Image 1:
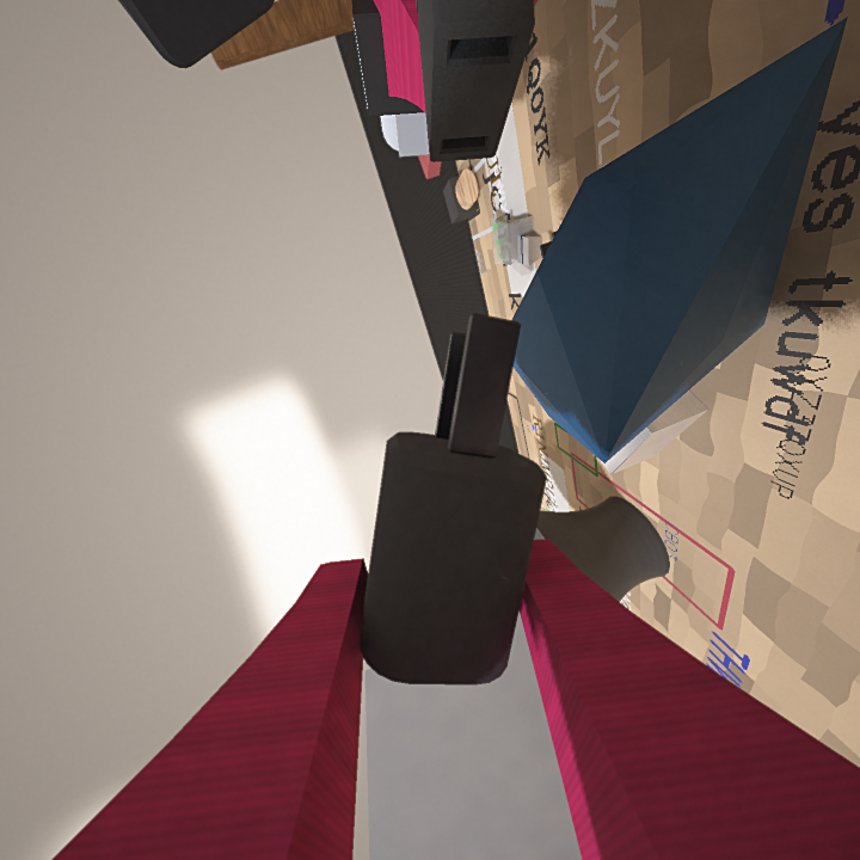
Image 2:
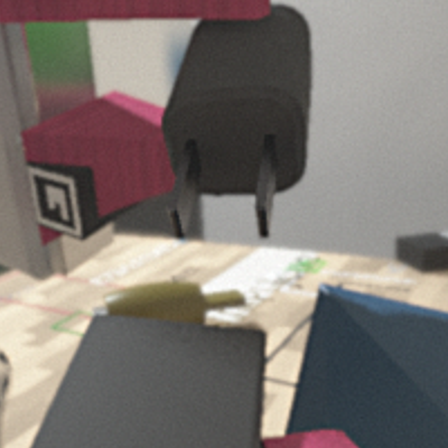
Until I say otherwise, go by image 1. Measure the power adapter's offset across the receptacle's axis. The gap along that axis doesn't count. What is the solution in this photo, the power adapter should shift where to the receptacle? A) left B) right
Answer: B
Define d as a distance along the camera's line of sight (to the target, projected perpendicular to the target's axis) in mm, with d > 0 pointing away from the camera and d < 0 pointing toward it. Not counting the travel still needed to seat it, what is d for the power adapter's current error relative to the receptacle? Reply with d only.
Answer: 0.6
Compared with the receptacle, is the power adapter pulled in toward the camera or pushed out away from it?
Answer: Pushed out
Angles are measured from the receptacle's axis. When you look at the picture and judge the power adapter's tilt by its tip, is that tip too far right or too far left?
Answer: The tip is too far right.
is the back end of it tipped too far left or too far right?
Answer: left
